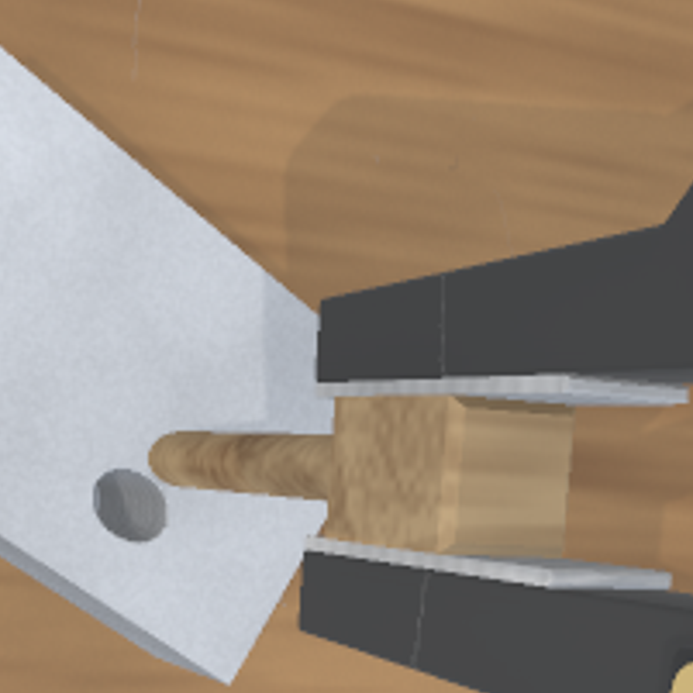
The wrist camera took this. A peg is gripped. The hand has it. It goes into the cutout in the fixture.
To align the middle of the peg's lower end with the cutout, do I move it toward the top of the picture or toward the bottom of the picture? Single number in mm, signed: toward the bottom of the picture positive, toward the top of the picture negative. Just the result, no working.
6.3

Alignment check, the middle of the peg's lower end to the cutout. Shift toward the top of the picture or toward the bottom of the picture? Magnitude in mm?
down, 6.3 mm

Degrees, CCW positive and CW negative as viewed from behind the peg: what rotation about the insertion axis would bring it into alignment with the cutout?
-29.6°

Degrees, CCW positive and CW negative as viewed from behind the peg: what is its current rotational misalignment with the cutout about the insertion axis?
29.6°

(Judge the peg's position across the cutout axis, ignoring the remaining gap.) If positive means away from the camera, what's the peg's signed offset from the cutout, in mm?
+5.3 mm

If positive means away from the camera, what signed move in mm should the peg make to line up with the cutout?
-5.3 mm

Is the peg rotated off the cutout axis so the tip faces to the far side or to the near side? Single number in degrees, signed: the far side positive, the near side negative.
2.3

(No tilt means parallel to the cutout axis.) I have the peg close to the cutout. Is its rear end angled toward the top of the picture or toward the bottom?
Top

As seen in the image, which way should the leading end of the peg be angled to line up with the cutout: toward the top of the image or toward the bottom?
top

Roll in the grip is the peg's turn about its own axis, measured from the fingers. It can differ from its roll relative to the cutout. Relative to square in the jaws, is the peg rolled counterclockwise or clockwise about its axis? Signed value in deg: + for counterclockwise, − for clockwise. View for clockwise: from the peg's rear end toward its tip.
0.0

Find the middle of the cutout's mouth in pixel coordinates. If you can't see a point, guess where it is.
(131, 505)

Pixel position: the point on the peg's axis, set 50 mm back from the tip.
(427, 473)

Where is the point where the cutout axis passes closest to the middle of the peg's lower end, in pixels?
(134, 506)

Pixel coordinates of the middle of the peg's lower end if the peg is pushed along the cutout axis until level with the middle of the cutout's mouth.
(179, 458)
